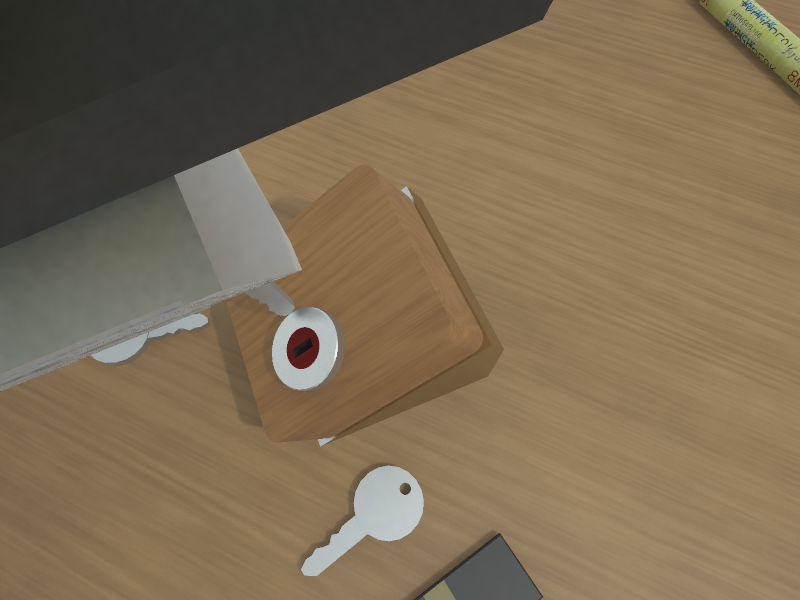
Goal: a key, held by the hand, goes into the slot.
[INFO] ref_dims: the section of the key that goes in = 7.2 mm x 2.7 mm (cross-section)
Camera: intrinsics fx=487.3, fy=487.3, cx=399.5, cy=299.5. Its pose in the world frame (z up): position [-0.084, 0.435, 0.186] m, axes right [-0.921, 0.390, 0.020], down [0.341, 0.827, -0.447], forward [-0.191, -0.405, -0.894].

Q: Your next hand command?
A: Tilt the key's rear end 13° toward the bottom of the picture and 15° away from the viewer, pivoting on its tip. Roll it 4° anticlockwise, as seen from its rear end. Move the key 10 mm toward the bottom of the picture and 8 mm toward the viewer. Then slide it straight in.

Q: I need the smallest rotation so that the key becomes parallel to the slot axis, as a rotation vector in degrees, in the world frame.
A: [-1, 20, 0]

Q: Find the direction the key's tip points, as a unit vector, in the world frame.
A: [-0.22, 0.01, -0.98]

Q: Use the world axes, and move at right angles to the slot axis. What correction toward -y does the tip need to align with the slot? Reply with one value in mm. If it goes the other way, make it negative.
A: -13
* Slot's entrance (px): (302, 347)
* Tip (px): (287, 311)
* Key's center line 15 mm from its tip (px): (266, 293)
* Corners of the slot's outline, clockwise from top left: (292, 349), (310, 337), (313, 346), (295, 358)
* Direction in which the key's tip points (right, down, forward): [0.19, 0.37, 0.91]
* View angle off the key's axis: 32°
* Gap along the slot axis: 2 mm
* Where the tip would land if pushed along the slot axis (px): (291, 312)
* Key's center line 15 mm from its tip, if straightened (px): (252, 302)
